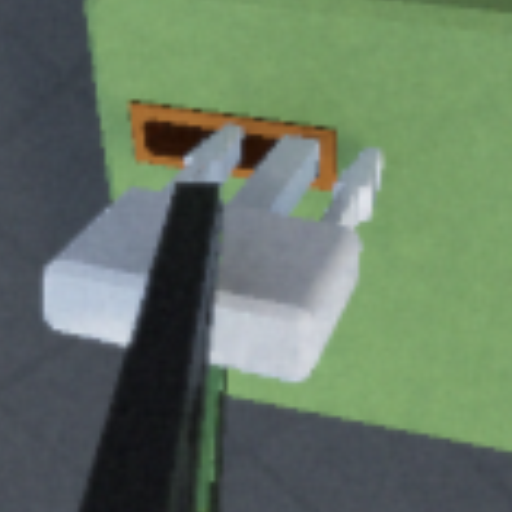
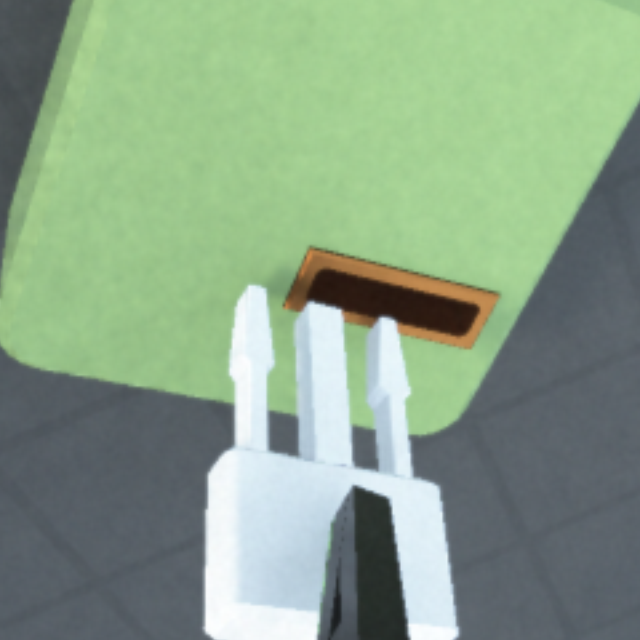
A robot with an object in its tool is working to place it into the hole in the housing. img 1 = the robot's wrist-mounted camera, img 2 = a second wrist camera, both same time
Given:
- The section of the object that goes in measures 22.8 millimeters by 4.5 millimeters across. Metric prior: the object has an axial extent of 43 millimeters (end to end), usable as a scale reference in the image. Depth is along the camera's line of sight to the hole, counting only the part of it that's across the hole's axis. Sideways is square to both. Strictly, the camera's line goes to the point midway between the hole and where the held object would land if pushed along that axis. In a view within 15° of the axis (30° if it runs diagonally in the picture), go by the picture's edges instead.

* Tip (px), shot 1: (302, 153)
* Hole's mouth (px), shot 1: (230, 149)
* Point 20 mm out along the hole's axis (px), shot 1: (173, 251)
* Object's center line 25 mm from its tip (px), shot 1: (236, 238)
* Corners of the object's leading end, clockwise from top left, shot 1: (225, 123), (383, 149), (380, 183), (223, 156)
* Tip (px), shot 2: (317, 313)
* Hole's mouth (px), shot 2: (395, 303)
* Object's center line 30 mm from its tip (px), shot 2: (329, 523)
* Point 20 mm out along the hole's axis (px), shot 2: (429, 402)
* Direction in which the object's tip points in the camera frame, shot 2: [-0.12, -0.74, 0.66]
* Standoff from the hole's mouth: 2 mm
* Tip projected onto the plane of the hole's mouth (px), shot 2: (315, 303)
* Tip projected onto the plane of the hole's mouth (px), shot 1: (306, 143)
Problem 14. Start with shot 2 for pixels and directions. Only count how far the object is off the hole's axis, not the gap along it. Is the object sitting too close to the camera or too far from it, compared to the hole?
Too close
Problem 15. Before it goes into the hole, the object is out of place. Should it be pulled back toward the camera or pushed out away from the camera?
Pushed out
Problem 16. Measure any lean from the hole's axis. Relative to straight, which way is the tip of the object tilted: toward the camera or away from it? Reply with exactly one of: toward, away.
toward
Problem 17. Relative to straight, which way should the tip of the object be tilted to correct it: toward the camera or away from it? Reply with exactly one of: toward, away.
away
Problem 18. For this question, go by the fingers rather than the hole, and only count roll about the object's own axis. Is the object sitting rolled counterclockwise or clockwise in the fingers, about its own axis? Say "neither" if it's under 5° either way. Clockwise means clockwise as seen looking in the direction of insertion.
neither
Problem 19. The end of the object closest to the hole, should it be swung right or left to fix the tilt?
It should be swung left.
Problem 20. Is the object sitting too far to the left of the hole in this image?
Yes
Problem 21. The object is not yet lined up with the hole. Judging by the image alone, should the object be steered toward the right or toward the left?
Toward the right
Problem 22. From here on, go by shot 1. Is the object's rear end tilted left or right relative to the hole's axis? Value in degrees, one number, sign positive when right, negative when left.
-6
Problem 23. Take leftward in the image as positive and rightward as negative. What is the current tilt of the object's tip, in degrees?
-6°
